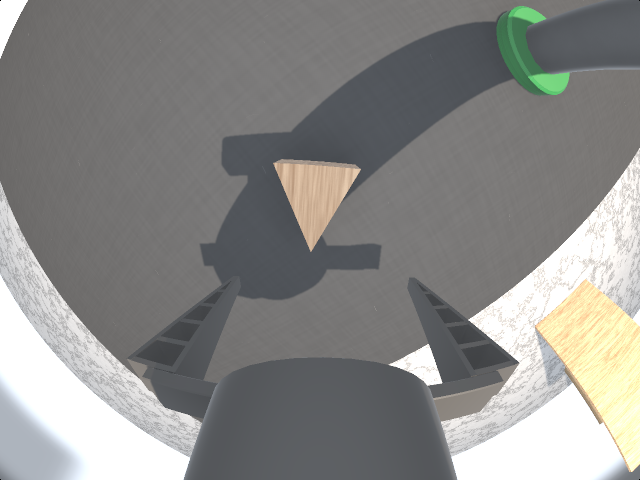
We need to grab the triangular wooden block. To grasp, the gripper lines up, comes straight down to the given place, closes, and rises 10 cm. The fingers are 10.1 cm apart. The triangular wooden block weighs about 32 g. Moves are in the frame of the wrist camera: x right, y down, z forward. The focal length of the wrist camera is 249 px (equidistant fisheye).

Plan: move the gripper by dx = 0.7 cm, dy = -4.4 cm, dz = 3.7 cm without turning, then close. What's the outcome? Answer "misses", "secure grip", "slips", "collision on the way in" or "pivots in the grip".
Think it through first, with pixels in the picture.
Open fingertips: [265, 214] and [400, 215]
Their height above the table: 1.6 cm
Way in: clear.
The fingers overlap it by 1.7 cm from their tips.
Width at the pads: 2.2 cm
Once gripped, the pads press on it about 25° from head-on.
Weight: about 32 g
Center of mass: [315, 191], 1.7 cm horizontally from the middle of where it's gripped
The pads can hold that.
Answer: secure grip

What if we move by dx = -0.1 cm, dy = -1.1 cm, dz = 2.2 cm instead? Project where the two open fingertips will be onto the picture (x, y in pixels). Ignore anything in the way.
[247, 260] and [395, 262]

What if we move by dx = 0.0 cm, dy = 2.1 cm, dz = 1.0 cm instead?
[246, 310] and [401, 312]
